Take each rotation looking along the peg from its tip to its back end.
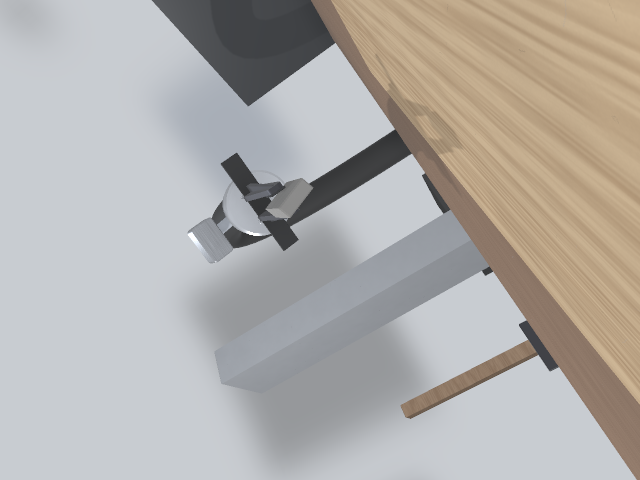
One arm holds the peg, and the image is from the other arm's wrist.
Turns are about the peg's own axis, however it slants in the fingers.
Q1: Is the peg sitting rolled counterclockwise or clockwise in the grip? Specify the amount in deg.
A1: Counterclockwise, 16°
